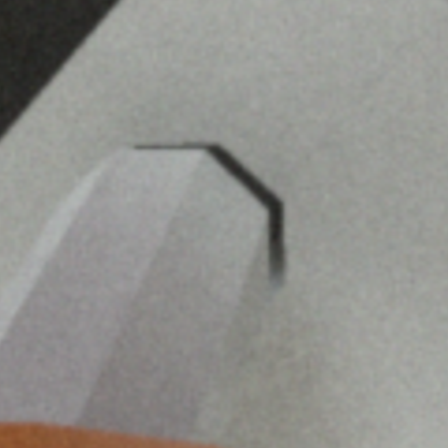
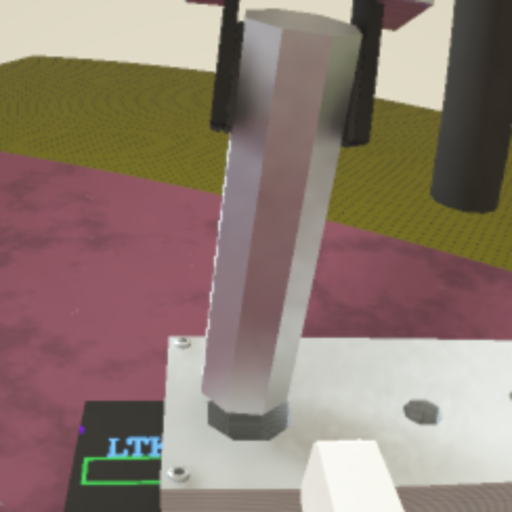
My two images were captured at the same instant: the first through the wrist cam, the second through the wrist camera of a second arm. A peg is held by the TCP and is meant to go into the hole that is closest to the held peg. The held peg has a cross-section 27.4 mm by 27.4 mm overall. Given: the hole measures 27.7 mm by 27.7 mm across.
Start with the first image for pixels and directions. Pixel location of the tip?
(163, 249)

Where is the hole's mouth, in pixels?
(182, 244)

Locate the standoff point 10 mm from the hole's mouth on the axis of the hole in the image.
(169, 266)

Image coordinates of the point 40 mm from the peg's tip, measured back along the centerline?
(99, 388)

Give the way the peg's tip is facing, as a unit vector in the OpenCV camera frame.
[0.27, -0.45, 0.85]

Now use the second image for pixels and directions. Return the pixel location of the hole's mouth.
(249, 413)

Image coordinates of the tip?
(244, 384)

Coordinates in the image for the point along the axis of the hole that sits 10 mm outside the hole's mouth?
(250, 388)

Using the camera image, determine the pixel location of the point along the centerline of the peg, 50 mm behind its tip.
(266, 249)

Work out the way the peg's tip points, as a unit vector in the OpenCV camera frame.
[-0.11, 0.77, 0.63]

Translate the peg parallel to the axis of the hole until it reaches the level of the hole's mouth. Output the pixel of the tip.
(242, 410)

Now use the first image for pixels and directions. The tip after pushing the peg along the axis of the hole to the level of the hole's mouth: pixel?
(177, 227)

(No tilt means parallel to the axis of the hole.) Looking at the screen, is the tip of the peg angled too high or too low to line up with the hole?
Too high

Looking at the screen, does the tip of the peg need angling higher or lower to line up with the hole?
Lower

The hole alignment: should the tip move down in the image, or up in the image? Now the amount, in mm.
Down, 2.4 mm

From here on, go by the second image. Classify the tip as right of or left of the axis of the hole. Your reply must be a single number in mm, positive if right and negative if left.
-2.2
